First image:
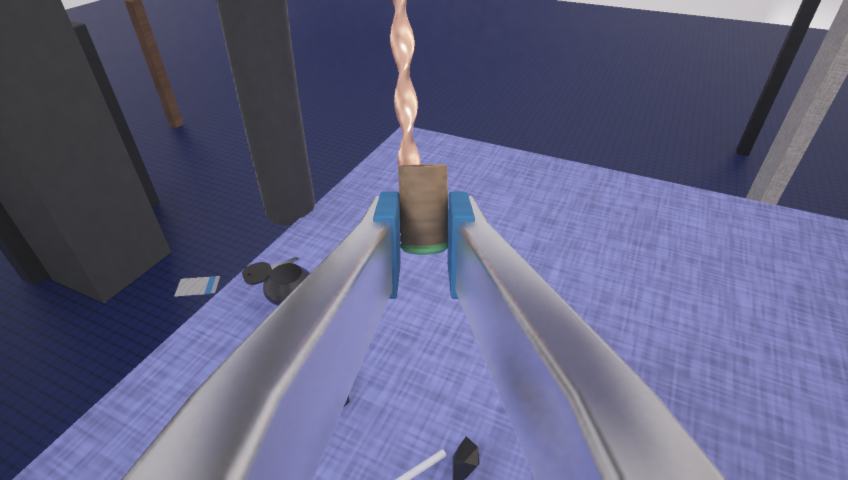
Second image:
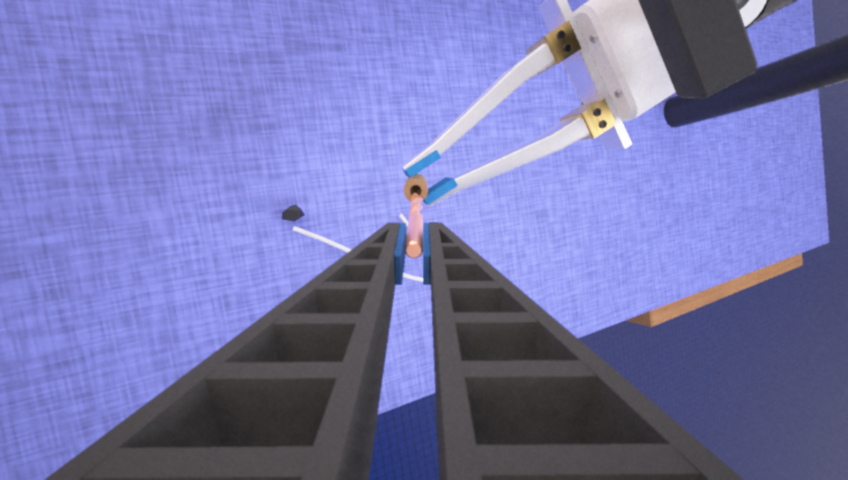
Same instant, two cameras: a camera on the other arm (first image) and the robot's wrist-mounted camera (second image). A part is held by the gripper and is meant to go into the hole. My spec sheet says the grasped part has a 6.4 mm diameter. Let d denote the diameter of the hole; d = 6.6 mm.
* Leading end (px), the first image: [409, 164]
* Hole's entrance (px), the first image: [422, 165]
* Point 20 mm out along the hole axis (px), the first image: [420, 90]
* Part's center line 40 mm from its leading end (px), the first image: [400, 11]
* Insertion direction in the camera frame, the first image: [0.02, 0.98, 0.21]
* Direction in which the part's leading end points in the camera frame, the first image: [0.05, 0.98, 0.19]
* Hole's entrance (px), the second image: [415, 190]
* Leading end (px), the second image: [417, 197]
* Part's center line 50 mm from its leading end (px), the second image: [415, 224]
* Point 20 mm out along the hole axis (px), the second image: [414, 197]
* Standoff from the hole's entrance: 0 mm
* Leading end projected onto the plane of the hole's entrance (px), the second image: [417, 197]
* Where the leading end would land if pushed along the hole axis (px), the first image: [409, 165]
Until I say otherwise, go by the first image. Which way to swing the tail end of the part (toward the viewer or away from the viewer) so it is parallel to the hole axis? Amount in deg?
Toward, 1.1 degrees
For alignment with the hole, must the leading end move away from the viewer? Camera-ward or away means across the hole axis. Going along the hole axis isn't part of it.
No
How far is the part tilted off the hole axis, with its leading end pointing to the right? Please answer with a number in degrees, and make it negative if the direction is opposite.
1.5
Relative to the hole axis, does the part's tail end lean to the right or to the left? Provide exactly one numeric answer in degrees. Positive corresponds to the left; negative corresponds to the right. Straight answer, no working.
1.5
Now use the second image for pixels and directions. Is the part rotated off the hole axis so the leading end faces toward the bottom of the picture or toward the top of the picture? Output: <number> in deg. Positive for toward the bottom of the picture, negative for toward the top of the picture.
-1.8
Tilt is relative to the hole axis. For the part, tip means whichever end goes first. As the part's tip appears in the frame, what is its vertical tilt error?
Tip tilted up
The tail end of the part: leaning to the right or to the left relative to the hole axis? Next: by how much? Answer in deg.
Left, 0.1 degrees
